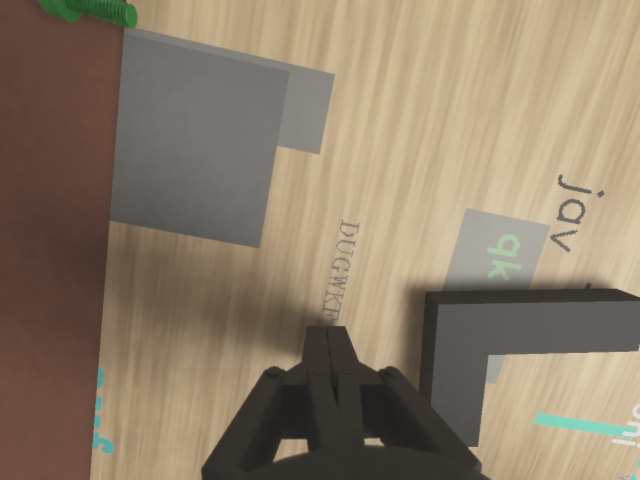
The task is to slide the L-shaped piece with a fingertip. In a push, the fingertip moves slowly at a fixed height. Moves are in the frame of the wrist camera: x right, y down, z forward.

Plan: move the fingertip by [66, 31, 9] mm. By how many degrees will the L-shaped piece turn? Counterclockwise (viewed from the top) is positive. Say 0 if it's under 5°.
23
